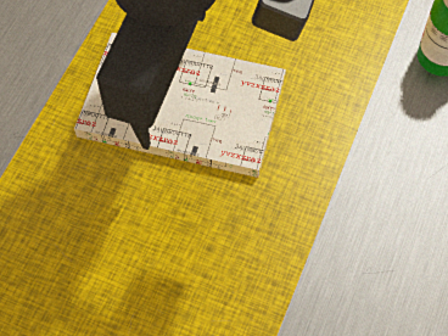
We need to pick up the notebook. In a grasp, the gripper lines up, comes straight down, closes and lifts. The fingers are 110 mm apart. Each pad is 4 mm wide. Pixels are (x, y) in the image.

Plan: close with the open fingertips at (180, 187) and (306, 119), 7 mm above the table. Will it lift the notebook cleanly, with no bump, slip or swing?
No.
